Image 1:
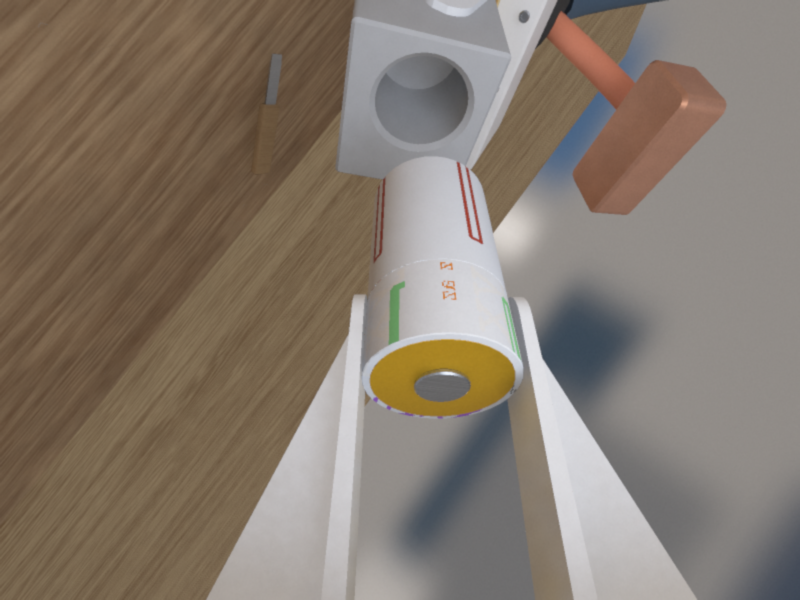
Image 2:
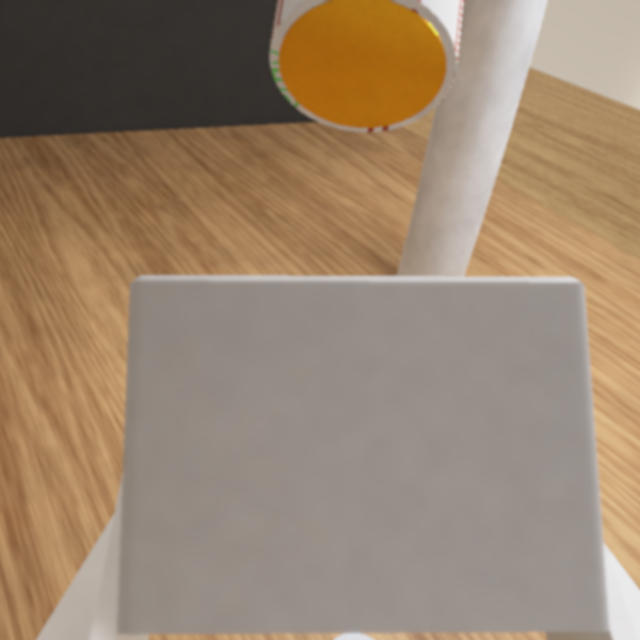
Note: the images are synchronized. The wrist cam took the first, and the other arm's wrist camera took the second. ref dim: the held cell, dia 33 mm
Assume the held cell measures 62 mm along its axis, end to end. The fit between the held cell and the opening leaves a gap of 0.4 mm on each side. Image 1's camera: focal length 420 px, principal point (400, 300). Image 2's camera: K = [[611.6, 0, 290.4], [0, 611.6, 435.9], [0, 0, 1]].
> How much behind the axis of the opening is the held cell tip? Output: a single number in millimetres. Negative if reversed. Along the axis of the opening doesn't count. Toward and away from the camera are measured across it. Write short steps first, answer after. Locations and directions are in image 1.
Image 1: leading end at (428, 205), opening at (421, 107)
Image 2: leading end at (361, 71), opening at (377, 332)
Let g be the gap along the axis, d the offset away from image 1's camera, and s the offset to the right in image 1
s ≈ 0.9 mm
In image 1 it looks 27.2 mm out along the axis: 0.53 g + 0.85 d = 27.2
In image 2 it looks 46.0 mm out along the axis: 0.95 g + 0.14 d + 0.27 s = 46.0
Solving: g = 47.8 mm, d = 2.2 mm
So: 2.2
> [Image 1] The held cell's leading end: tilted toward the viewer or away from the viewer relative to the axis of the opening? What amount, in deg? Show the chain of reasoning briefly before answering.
If it were straight, the held cell would be seen about 44° from end-on
It's seen about 36° from end-on
Its back end leans 44 - 36 = 8° toward the viewer, so its leading end points away from the viewer
So: away, 8 deg
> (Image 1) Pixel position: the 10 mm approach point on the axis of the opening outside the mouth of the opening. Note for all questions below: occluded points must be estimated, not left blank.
(422, 123)
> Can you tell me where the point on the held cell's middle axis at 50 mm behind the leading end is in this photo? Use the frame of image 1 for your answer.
(438, 339)
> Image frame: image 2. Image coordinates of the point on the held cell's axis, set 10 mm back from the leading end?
(367, 23)
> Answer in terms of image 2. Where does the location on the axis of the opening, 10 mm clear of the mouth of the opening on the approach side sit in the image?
(376, 276)
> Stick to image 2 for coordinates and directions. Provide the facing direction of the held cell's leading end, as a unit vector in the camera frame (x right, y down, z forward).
[-0.14, 0.98, -0.17]
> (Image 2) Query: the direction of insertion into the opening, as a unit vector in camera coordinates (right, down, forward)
[0.00, 0.99, -0.14]
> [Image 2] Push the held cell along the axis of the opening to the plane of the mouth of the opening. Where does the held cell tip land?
(366, 329)
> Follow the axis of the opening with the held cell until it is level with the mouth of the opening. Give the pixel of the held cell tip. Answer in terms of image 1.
(424, 113)
